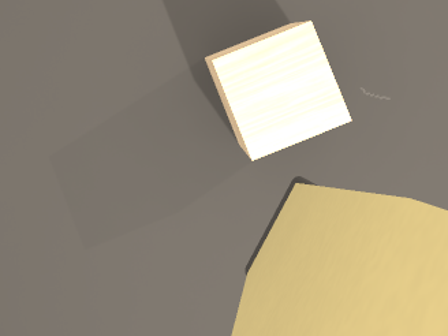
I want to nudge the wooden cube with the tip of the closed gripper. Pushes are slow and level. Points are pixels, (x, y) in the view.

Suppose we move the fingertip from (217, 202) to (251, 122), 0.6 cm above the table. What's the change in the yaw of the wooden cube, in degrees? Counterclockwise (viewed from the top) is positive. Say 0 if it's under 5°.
0
